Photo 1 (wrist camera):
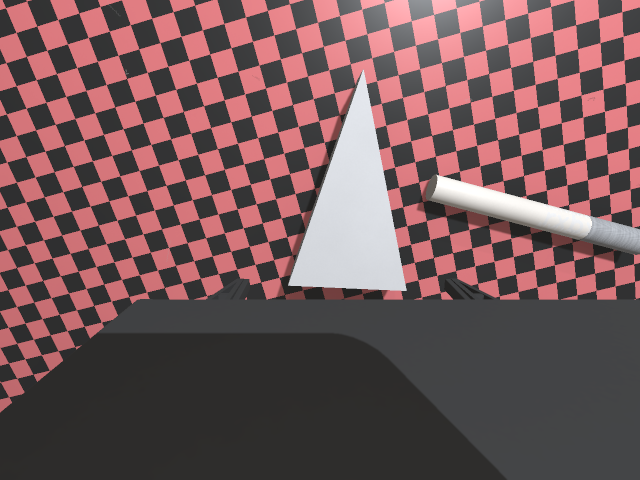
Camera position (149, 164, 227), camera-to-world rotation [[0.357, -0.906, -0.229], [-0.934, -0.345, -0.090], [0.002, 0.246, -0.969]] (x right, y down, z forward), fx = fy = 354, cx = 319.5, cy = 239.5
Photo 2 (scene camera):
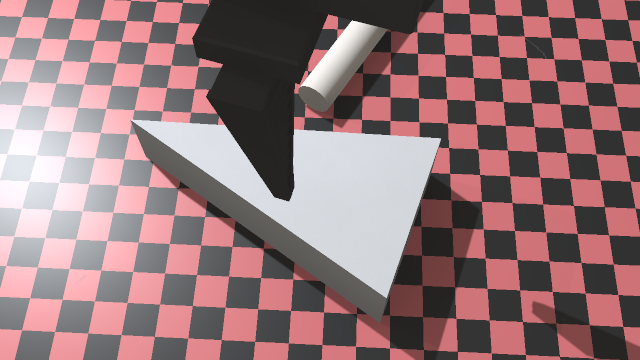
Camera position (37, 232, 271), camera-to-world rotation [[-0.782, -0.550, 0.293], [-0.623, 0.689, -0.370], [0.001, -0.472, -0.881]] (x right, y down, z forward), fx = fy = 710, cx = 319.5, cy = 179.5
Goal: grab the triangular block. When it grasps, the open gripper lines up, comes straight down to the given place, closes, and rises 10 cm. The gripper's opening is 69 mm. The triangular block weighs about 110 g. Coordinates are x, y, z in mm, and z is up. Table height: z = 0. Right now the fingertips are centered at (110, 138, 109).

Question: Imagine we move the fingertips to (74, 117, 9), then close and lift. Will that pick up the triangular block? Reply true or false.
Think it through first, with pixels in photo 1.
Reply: Open fingertips: (291, 286) and (396, 286)
Their height above the table: 9 mm
Way in: clear.
Between the pads: nothing. They close 4 mm to the side of it.
Answer: false

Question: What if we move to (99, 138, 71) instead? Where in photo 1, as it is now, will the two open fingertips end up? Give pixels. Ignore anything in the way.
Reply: (258, 274) and (406, 274)

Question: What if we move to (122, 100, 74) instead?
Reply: (353, 260) and (506, 260)

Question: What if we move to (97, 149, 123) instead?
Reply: (199, 322) and (412, 322)

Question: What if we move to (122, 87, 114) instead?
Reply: (399, 308) and (598, 308)

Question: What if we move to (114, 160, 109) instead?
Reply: (193, 249) and (392, 250)
